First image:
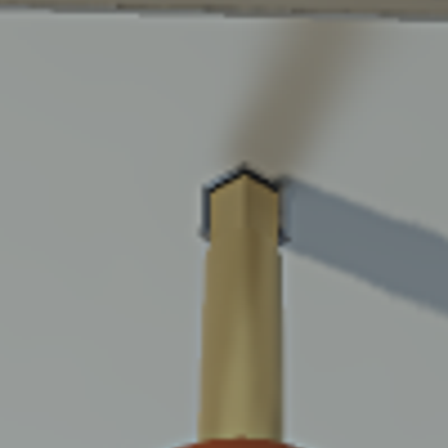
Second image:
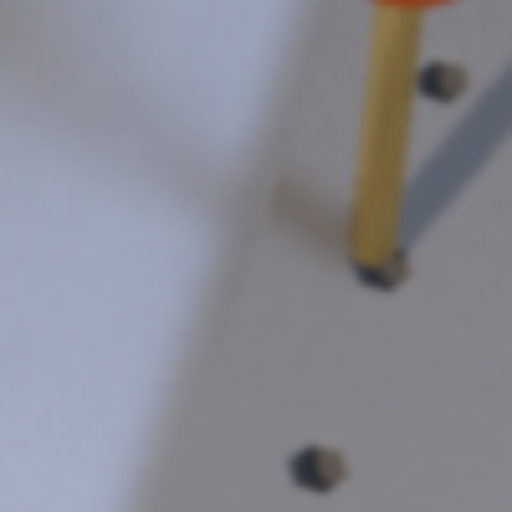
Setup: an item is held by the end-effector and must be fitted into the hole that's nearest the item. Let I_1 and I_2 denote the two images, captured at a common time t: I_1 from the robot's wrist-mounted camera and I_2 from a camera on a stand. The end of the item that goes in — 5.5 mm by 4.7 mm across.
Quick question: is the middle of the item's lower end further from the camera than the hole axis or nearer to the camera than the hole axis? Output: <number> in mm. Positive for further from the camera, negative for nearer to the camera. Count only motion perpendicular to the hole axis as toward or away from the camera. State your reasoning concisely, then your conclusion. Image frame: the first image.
The first image: leading end at (244,209), hole at (246,213)
The second image: leading end at (371,249), hole at (380,264)
Let g be the gap along the axis, d the offset away from the first image's camera, and s the offset to the right in the first image
s ≈ -0.2 mm
In the first image it looks -0.2 mm out along the axis: 0.33 g + 0.95 d = -0.2
In the second image it looks 1.6 mm out along the axis: 0.55 g - 0.33 d + 0.77 s = 1.6
Solving: g = 2.5 mm, d = -1.1 mm
Answer: -1.1
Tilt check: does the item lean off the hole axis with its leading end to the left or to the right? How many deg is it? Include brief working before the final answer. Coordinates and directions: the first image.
Leading end at (244,209)
30 mm back along its center line: (241,391)
If it were straight, that would be at (218,366)
The difference has a component of 26.5 px to the right
At about 15.67 px/mm, that's 26.5 / 15.67 = 1.7 mm
Its rear end leans asin(1.7 / 30) = 3° that way, so its leading end points to the left
Answer: Left, 3 degrees
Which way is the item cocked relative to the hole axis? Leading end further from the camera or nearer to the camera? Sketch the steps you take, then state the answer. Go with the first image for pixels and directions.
Leading end at (244,209)
30 mm back along its center line: (241,391)
If it were straight, that would be at (218,366)
The difference has a component of 20.7 px further from the camera
At about 14.86 px/mm, that's 20.7 / 14.86 = 1.4 mm
Its rear end leans asin(1.4 / 30) = 3° that way, so its leading end points nearer to the camera
Answer: Nearer
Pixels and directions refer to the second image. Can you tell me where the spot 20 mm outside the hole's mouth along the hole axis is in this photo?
(381,163)
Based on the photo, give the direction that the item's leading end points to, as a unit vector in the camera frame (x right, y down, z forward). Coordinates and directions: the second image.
[0.04, 0.72, 0.69]
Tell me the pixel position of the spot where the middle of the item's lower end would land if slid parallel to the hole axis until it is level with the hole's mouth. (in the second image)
(371,262)
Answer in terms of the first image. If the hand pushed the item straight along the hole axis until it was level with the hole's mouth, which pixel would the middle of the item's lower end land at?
(246,198)
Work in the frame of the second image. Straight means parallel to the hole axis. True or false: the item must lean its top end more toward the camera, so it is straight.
True
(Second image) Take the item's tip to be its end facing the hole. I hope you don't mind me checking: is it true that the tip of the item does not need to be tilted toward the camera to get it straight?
Yes
